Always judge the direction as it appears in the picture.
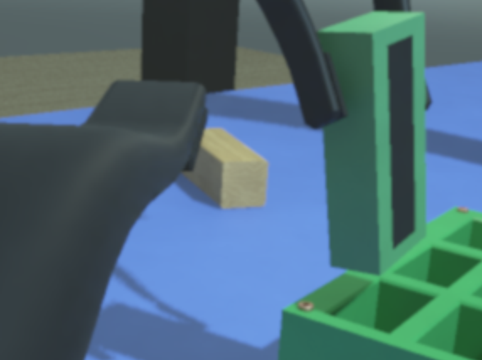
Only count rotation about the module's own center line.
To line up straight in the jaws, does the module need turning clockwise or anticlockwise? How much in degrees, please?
clockwise, 10°
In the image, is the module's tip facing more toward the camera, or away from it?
away
